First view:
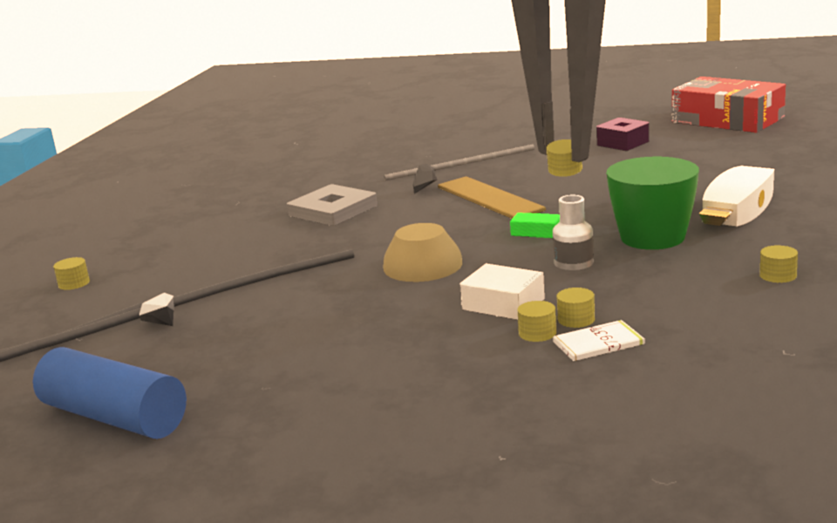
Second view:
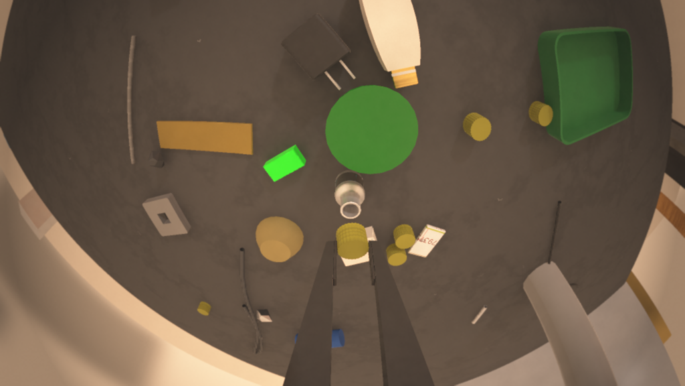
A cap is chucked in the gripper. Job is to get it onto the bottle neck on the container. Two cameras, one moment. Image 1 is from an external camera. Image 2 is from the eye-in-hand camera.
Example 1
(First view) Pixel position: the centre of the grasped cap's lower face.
(565, 169)
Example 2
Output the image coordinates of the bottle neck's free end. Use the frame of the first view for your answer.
(571, 198)
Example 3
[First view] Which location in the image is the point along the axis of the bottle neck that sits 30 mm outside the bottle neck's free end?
(569, 151)
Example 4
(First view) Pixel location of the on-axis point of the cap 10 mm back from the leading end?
(564, 153)
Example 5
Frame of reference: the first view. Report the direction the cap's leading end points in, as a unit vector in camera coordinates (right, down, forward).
[0.14, 0.85, 0.51]
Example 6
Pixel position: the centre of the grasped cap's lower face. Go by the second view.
(350, 233)
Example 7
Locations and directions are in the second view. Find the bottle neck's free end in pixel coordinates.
(350, 210)
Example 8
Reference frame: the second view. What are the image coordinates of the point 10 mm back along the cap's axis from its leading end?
(352, 244)
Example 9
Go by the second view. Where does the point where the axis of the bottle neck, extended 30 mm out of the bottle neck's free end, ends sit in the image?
(351, 238)
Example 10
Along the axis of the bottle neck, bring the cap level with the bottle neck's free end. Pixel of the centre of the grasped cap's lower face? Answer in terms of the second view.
(350, 215)
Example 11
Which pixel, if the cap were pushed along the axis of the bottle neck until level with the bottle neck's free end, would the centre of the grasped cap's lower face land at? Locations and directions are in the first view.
(566, 200)
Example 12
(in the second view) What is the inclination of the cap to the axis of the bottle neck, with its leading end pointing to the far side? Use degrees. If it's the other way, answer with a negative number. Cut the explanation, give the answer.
-7
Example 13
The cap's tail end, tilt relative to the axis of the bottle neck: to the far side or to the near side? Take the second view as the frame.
far side
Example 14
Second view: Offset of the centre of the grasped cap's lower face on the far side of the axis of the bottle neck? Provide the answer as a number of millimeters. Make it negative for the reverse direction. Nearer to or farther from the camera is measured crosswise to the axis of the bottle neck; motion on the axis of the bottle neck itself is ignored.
4
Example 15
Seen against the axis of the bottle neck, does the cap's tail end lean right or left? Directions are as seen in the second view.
right
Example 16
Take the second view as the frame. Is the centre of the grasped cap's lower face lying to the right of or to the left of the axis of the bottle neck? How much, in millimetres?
0 mm
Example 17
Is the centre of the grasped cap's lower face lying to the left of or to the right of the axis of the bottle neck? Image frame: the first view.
left
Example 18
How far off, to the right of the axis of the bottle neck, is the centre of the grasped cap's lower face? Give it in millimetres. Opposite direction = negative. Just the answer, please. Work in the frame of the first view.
-3
